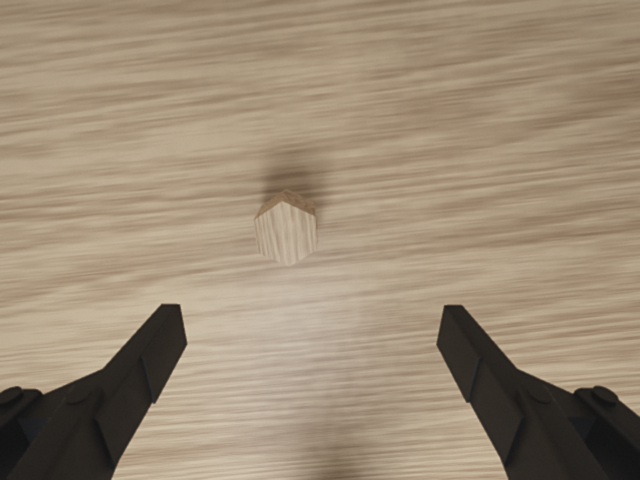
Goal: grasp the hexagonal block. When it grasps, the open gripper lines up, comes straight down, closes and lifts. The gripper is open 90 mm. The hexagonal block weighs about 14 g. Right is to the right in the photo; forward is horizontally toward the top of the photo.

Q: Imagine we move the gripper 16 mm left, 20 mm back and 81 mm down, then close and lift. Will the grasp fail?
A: Yes

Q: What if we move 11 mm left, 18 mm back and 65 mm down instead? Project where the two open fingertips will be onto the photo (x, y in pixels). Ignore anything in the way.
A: [214, 277] and [373, 278]

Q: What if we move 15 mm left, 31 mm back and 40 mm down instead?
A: [195, 323] and [372, 324]

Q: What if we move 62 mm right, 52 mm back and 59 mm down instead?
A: [343, 332] and [494, 332]

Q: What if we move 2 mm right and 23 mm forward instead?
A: [177, 265] and [455, 267]

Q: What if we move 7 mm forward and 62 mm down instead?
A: [227, 238] and [398, 240]

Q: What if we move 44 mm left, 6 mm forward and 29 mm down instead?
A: [105, 270] and [316, 271]

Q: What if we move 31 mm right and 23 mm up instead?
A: [264, 375] and [578, 375]

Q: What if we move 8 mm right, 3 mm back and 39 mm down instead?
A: [233, 277] and [424, 278]
